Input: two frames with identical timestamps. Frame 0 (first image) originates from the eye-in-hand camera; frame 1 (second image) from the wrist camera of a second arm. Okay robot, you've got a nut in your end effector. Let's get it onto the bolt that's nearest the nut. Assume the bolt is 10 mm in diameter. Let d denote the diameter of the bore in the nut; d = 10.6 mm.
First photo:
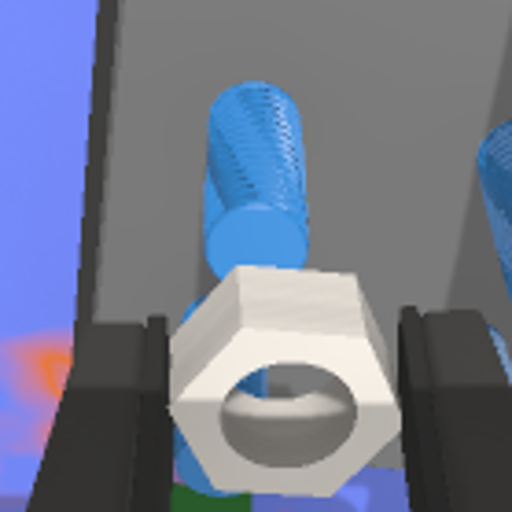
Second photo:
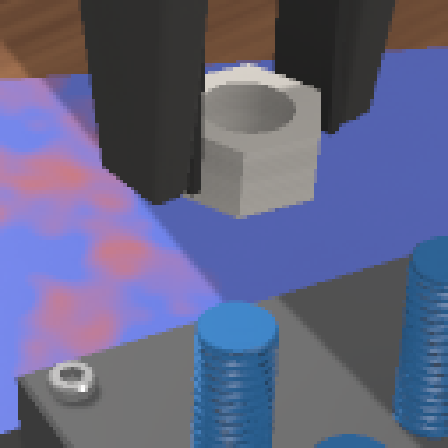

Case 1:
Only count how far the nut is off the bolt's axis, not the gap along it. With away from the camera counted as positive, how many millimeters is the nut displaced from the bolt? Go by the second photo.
3 mm
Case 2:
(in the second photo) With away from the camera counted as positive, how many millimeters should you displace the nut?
-3 mm
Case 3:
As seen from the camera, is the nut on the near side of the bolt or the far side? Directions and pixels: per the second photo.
far
